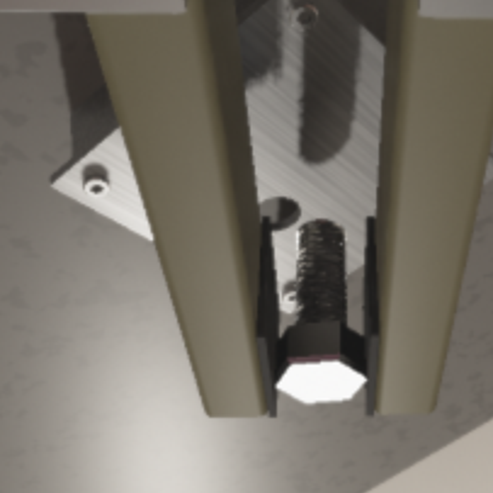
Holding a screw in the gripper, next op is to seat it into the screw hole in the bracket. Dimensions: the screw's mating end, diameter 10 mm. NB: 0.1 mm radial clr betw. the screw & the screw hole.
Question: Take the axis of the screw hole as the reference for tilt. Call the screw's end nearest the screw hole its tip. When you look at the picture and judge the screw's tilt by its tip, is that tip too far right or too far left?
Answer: The tip is too far right.

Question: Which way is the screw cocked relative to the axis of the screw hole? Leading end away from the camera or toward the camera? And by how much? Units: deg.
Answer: toward, 1.6°
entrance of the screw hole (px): [276, 214]
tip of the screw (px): [321, 233]
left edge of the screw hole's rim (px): [251, 220]
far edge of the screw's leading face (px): [324, 247]
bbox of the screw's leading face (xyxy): [296, 217, 345, 247]
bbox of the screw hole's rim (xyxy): [251, 196, 301, 231]
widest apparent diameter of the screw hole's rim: 51 px
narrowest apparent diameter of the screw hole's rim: 34 px
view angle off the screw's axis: 51.9°
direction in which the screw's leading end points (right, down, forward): [-0.05, -0.83, 0.55]

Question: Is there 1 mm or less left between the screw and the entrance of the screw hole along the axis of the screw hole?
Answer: no
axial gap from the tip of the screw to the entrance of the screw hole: 7.5 mm
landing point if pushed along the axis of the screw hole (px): [314, 205]
